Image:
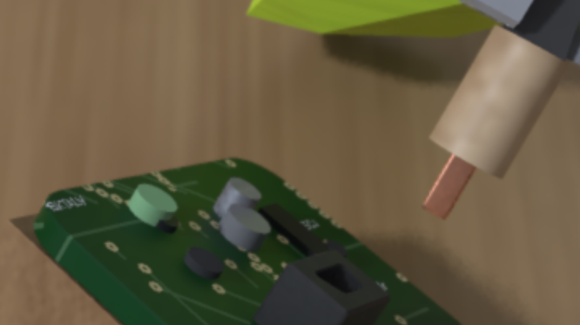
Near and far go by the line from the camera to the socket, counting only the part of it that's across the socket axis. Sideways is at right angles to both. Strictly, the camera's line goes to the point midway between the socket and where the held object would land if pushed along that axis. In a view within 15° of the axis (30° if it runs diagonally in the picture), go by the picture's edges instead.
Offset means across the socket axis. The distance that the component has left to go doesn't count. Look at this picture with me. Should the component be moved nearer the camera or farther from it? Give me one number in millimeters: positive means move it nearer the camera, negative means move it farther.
+6.2 mm

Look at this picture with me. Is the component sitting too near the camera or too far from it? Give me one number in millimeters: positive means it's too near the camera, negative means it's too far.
-6.2 mm

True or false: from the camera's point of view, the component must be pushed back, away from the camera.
False

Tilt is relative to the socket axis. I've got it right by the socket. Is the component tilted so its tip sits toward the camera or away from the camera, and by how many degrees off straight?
Tip toward the camera, 14°

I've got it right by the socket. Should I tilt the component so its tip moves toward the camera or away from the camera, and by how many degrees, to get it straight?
Tip away from the camera, 14°

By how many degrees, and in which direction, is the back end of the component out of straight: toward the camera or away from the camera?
14°, away from the camera

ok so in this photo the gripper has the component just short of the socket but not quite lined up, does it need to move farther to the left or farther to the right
farther to the left

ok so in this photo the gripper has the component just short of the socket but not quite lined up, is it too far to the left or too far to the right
too far to the right
